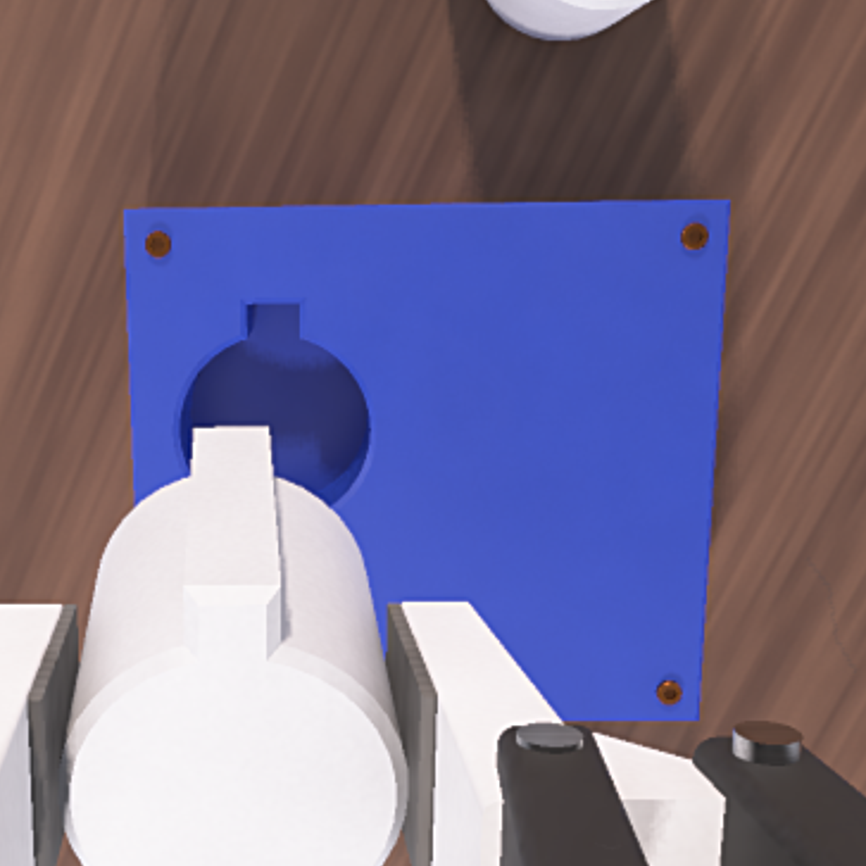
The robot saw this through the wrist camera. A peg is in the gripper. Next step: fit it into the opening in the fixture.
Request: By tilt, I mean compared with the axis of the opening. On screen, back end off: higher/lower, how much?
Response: Lower, 10°

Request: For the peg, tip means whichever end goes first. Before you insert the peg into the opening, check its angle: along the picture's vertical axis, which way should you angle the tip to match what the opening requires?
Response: Down

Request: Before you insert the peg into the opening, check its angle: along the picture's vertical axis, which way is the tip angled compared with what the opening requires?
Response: Up

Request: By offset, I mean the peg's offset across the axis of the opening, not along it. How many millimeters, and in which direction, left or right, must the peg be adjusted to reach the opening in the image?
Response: 2 mm, right

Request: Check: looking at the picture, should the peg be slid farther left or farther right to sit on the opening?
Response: Farther right

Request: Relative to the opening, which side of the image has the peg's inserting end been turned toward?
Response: Left

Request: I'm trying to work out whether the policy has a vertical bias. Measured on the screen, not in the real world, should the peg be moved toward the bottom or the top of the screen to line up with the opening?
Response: Top
